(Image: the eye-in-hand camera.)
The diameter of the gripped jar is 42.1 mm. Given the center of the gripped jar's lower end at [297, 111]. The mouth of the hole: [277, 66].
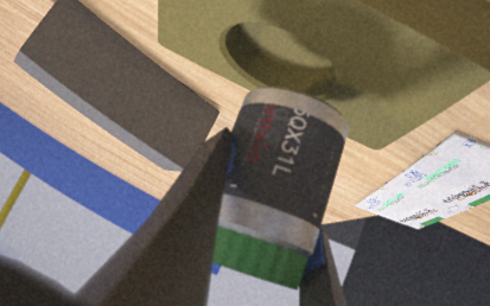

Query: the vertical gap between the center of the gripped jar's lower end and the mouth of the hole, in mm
15.4

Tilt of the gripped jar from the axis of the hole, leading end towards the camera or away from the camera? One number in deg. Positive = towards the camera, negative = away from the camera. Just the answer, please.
2.1

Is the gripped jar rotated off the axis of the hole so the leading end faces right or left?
Left

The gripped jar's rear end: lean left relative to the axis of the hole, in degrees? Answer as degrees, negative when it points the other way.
-4.4

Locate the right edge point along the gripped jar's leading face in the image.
[342, 127]

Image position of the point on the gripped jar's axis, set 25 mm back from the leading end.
[277, 170]

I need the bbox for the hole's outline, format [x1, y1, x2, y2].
[223, 25, 335, 100]

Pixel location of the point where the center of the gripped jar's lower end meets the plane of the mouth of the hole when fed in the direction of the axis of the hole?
[311, 79]
